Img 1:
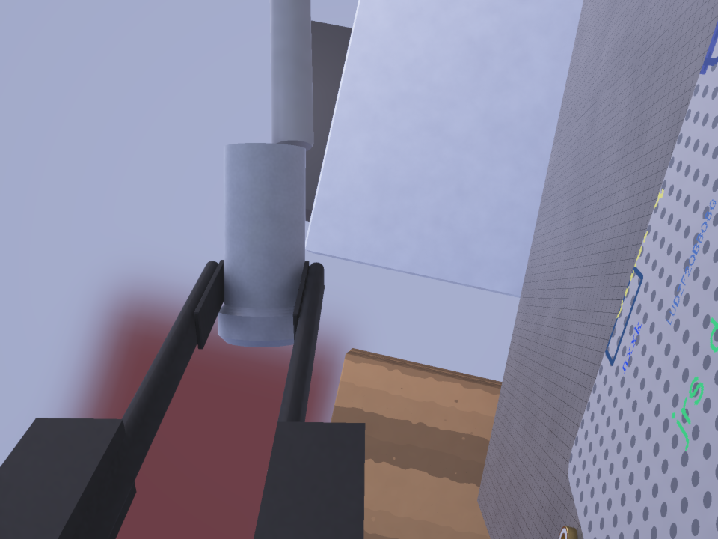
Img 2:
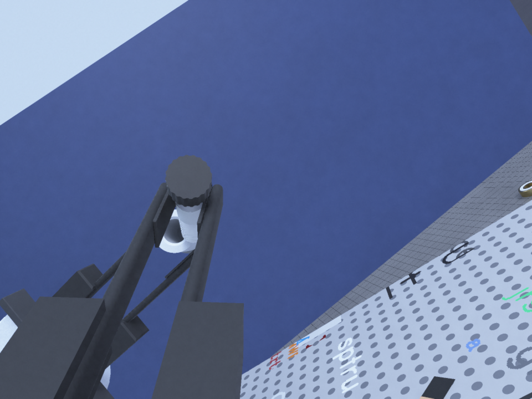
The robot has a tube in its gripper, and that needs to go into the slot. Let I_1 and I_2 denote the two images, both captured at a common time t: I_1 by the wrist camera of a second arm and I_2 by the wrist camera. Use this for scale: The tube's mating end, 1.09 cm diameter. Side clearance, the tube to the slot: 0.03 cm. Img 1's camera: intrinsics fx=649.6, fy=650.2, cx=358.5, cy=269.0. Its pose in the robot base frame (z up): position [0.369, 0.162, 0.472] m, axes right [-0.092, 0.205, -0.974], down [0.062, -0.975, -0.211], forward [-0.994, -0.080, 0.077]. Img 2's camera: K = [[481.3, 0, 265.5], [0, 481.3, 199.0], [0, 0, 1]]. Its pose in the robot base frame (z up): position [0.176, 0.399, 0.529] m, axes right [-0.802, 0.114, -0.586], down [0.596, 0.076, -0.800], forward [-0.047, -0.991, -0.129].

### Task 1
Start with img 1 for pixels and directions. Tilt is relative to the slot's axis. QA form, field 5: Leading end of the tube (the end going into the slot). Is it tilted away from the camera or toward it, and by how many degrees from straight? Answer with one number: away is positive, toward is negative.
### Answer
-13°
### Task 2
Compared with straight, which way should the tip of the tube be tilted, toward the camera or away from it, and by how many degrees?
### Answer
Away from the camera, 13°
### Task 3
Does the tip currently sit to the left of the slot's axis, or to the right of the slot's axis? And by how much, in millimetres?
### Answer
right, 7.0 mm
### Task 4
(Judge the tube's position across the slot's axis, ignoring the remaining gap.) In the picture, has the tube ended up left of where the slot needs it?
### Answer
No
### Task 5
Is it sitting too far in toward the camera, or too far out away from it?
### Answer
Too far out away from it
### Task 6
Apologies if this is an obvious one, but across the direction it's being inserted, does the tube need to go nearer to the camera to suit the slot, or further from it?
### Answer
nearer
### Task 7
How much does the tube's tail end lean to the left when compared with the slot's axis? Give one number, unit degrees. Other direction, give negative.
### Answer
+1
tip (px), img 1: (292, 146)
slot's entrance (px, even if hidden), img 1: (265, 148)
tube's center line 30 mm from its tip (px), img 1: (290, 38)
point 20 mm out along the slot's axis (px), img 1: (265, 66)
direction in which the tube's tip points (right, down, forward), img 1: [0.03, 0.99, -0.15]
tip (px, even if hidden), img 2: (193, 231)
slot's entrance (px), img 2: (174, 231)
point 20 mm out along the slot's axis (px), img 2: (165, 230)
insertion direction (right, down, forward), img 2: [0.00, 0.08, 1.00]
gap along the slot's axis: 1.2 mm
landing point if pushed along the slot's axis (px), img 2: (193, 231)
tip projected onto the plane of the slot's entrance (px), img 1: (292, 151)
